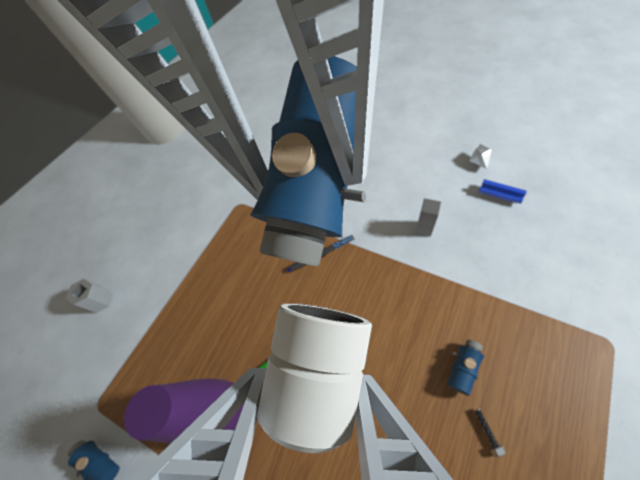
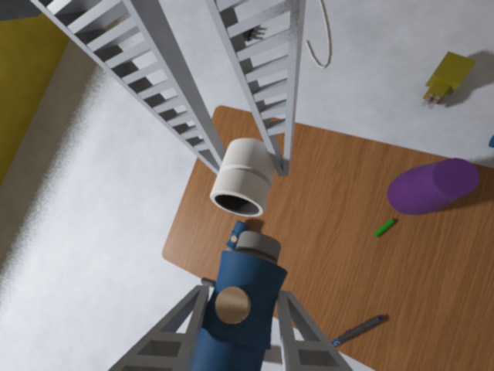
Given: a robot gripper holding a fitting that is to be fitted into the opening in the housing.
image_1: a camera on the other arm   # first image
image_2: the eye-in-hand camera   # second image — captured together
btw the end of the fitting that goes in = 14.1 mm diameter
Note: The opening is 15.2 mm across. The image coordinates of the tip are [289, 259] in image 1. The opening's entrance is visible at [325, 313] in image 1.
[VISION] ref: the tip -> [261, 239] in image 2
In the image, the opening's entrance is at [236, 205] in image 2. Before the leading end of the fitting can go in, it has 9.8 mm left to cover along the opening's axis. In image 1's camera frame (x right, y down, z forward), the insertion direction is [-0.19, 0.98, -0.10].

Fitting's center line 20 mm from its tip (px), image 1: [308, 177]
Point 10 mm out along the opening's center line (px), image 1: [334, 267]
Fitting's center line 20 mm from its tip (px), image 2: [242, 303]
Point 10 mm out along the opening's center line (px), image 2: [228, 231]
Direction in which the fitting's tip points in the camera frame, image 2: [0.29, -0.85, 0.44]
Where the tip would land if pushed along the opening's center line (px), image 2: [267, 212]
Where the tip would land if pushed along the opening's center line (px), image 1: [280, 302]
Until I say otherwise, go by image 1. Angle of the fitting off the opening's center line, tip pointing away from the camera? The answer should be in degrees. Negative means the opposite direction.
1
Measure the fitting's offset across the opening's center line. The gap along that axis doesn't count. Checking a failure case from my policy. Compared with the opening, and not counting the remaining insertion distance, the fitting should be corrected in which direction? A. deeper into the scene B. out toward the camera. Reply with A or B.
B
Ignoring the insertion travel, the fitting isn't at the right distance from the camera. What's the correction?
Bring it closer to the camera.
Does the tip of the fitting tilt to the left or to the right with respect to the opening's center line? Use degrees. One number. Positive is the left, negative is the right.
2
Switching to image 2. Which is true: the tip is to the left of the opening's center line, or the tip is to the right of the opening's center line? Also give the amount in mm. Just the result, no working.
Right, 11.2 mm
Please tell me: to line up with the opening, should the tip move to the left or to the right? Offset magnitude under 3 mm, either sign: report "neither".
Left
